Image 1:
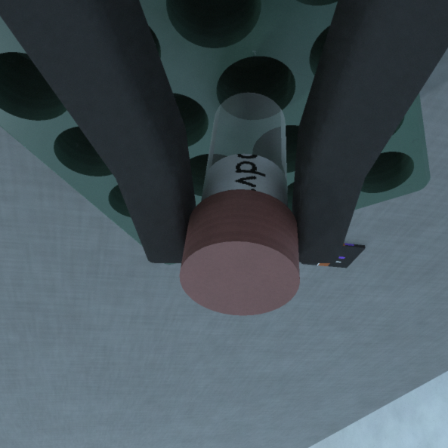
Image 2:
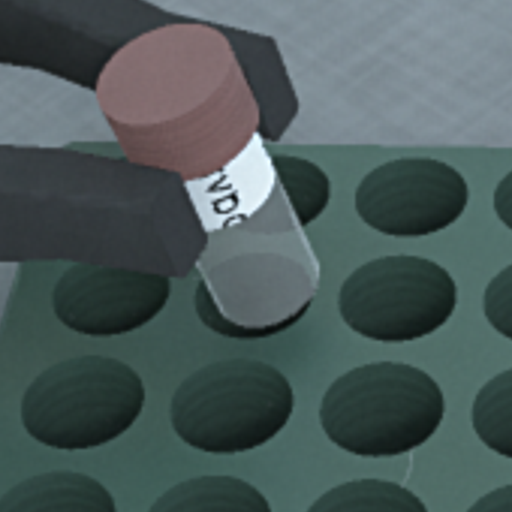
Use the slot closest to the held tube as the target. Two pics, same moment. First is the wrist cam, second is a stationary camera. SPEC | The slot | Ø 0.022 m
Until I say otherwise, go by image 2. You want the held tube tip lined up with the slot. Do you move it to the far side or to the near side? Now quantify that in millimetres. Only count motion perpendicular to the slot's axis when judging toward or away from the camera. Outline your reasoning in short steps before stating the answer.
Image 2: tip at (269, 287), slot at (253, 294)
Image 1: tip at (249, 122), slot at (256, 90)
Let g be the gap along the axis, d the offset away from image 2's camera, and s the offset to the right in image 2
s ≈ 3.1 mm
In image 2 it looks 0.7 mm out along the axis: 0.7 g + 0.72 d = 0.7
In image 1 it looks 8.2 mm out along the axis: 0.64 g - 0.38 d + 0.67 s = 8.2
Solving: g = 6.4 mm, d = -5.3 mm
=> Far side, 5.3 mm

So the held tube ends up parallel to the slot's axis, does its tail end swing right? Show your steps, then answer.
Tip at (269, 287)
50 mm back along its center line: (175, 96)
If it were straight, that would be at (236, 81)
The difference has a component of 63.1 px left
At about 6.02 px/mm, that's 63.1 / 6.02 = 10.5 mm
Its tail end leans asin(10.5 / 50) = 12° that way, so its tip points right
=> Yes

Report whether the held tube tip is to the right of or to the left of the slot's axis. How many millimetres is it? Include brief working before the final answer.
Tip at (269, 287), slot at (253, 294)
Gap along the axis ≈ 6.5 mm
Pushed straight in, it lands at (273, 312)
Its miss has a component of 16.9 px right
Scale that way ≈ 5.46 px/mm
Offset = 16.9 / 5.46 = 3.1 mm
=> Right, 3.1 mm
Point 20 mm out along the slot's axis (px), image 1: (264, 142)
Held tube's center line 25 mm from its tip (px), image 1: (246, 180)
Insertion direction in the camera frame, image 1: [-0.10, -0.82, 0.56]
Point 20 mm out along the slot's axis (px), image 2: (240, 217)
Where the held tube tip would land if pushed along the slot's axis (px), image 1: (247, 106)

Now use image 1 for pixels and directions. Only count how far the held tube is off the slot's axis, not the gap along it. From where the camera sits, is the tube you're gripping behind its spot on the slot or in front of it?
Behind

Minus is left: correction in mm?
3.0 mm

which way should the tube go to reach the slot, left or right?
right
